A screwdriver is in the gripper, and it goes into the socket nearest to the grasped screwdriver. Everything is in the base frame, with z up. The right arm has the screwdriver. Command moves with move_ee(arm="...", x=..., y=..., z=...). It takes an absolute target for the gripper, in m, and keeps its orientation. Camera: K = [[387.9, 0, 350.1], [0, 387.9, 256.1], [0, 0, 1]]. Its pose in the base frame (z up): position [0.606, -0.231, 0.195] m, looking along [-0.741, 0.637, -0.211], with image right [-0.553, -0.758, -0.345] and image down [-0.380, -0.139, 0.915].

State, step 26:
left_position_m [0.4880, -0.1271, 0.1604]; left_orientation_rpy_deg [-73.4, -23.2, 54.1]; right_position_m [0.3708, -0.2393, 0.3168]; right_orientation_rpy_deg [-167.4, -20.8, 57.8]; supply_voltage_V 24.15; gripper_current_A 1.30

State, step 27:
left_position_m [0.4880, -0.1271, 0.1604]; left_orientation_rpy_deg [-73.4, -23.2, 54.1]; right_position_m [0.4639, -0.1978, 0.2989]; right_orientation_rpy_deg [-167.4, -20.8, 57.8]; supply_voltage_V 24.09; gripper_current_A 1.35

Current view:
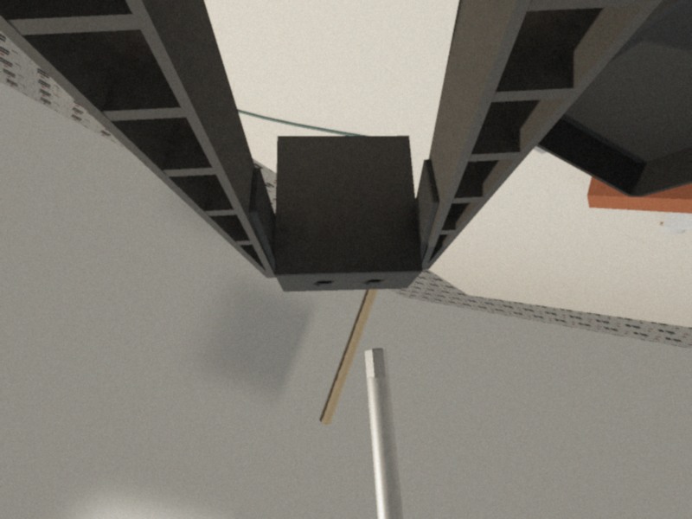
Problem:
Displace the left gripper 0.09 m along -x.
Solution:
move_ee(arm="left", x=0.3980, y=-0.1271, z=0.1604)

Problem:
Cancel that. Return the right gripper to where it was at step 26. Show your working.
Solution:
Now at [0.4639, -0.1978, 0.2989]
Move by [-0.0931, -0.0415, 0.0179]
x: 0.4639 - 0.0931 = 0.3708
y: -0.1978 - 0.0415 = -0.2393
z: 0.2989 + 0.0179 = 0.3168
So: move_ee(arm="right", x=0.3708, y=-0.2393, z=0.3168)
